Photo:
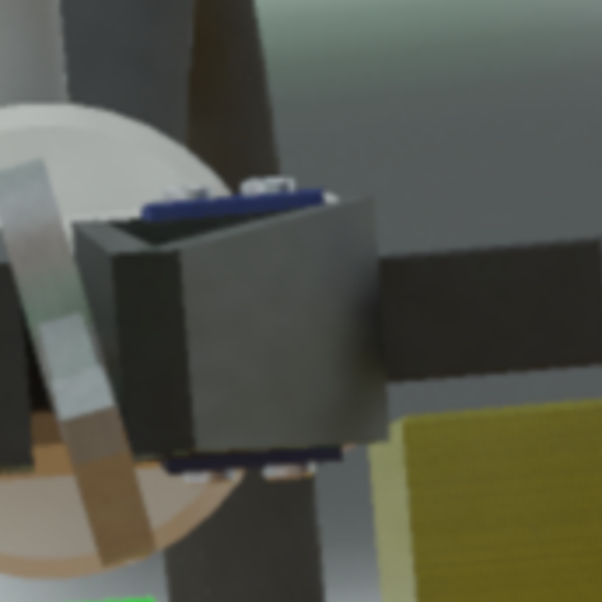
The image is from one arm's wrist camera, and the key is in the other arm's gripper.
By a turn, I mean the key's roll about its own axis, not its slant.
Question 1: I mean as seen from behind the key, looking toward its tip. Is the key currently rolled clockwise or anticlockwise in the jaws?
clockwise

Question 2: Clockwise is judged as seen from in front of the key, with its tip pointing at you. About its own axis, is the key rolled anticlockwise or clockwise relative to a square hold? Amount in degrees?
12 deg anticlockwise

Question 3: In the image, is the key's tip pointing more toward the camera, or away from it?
toward
